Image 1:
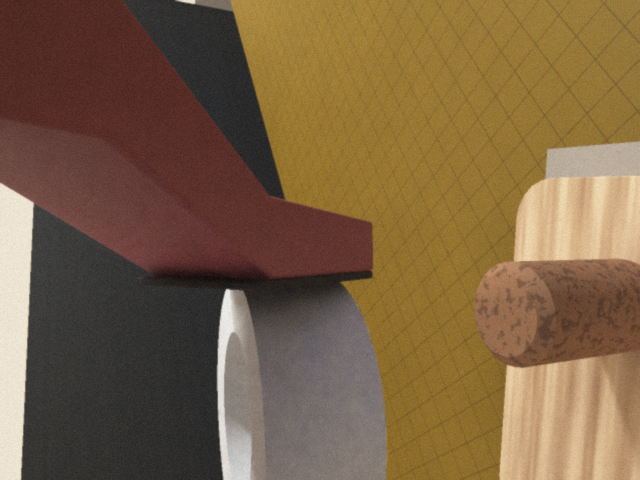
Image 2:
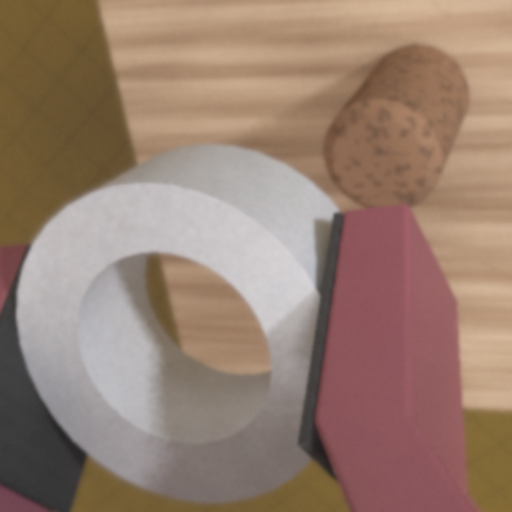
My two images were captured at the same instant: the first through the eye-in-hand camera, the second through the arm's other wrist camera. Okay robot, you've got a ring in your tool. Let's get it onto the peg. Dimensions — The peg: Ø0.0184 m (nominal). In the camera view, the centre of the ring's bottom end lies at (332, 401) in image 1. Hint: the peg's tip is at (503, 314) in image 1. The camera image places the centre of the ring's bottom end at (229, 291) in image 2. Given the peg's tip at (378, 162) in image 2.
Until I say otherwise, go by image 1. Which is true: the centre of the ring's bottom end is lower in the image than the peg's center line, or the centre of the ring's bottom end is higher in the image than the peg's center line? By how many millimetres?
lower, 10 mm
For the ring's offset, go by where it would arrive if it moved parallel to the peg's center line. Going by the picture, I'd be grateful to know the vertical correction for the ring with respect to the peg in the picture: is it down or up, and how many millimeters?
Up, 10 mm
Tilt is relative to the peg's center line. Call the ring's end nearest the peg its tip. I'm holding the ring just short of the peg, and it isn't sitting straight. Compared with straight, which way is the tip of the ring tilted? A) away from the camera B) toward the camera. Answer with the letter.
B
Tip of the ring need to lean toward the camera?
No
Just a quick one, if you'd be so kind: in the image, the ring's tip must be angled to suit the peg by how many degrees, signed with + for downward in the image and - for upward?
-2°
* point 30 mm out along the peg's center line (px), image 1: (352, 328)
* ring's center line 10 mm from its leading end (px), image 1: (264, 409)
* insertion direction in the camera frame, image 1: [0.90, 0.00, 0.43]
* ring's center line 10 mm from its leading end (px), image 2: (189, 332)
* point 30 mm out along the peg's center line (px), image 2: (318, 266)
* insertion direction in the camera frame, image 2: [0.22, -0.38, 0.90]
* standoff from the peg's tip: 34 mm
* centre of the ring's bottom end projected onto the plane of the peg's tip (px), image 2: (315, 172)
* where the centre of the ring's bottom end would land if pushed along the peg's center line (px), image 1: (505, 374)
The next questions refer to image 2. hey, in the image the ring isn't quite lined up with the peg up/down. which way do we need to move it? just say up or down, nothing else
up
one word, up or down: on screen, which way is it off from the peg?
down
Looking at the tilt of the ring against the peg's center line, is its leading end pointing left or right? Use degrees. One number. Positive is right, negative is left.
1
